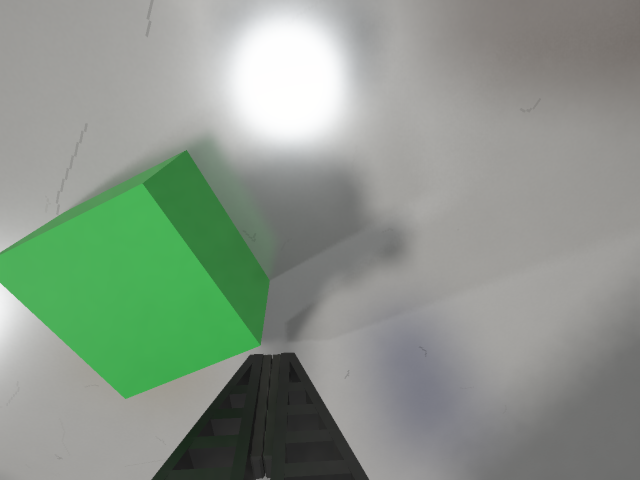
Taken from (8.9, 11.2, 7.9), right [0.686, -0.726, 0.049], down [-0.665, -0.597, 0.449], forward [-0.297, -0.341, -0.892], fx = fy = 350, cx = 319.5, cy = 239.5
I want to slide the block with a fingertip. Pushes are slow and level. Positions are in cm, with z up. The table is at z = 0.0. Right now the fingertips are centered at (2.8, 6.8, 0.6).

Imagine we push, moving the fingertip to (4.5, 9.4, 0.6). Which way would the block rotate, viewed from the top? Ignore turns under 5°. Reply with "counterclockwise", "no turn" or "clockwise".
counterclockwise

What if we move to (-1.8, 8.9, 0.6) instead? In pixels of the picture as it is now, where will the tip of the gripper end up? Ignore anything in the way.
(116, 414)

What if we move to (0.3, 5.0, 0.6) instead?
(265, 433)
